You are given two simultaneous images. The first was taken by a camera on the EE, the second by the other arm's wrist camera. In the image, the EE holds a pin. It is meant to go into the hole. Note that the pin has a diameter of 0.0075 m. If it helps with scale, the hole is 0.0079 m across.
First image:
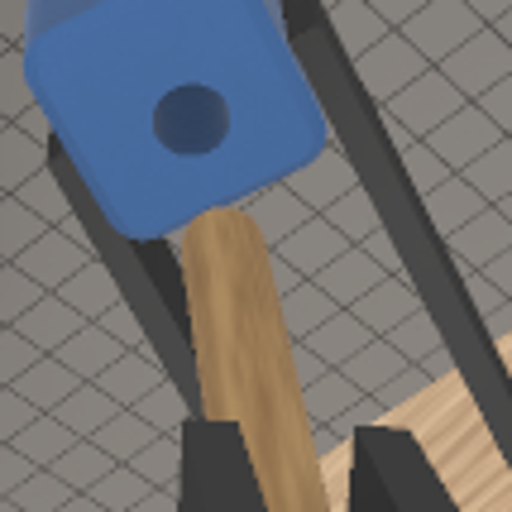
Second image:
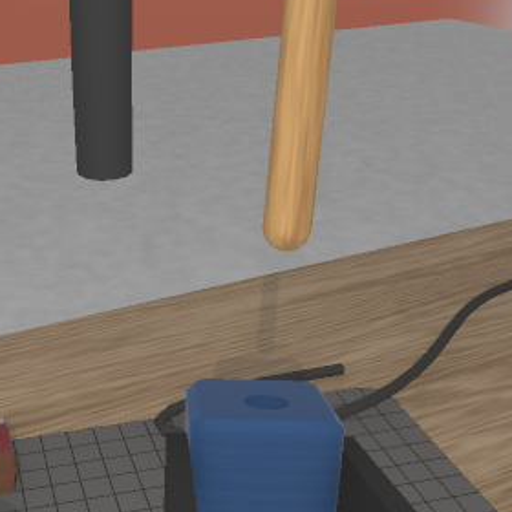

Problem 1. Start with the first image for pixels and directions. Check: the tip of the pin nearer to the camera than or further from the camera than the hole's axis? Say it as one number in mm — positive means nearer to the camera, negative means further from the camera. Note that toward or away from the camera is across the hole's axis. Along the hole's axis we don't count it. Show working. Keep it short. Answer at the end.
The first image: tip at [220, 233], hole at [191, 120]
The second image: tip at [284, 250], hole at [266, 402]
Let g be the gap along the axis, d the offset away from the first image's camera, and s the offset to the right in the first image
s ≈ 1.2 mm
In the first image it looks 10.4 mm out along the axis: 0.4 g + 0.92 d - 0.01 s = 10.4
In the second image it looks 23.6 mm out along the axis: 0.95 g - 0.29 d - 0.06 s = 23.6
Solving: g = 25.0 mm, d = 0.4 mm
Answer: -0.4
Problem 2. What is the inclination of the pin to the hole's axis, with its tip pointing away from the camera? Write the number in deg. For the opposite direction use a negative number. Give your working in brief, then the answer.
If it were straight, the pin would be seen about 27° from end-on
It's seen about 23° from end-on
Its tail end leans 27 - 23 = 4° nearer to the camera, so its tip points further from the camera
Answer: 4
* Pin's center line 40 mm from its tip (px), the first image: [261, 443]
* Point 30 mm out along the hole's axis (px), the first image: [209, 256]
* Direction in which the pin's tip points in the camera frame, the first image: [0.02, -0.44, 0.90]
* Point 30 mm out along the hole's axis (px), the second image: [279, 216]
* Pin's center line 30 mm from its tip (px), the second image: [306, 42]
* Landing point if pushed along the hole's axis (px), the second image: [273, 403]
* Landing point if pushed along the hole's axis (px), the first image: [204, 123]
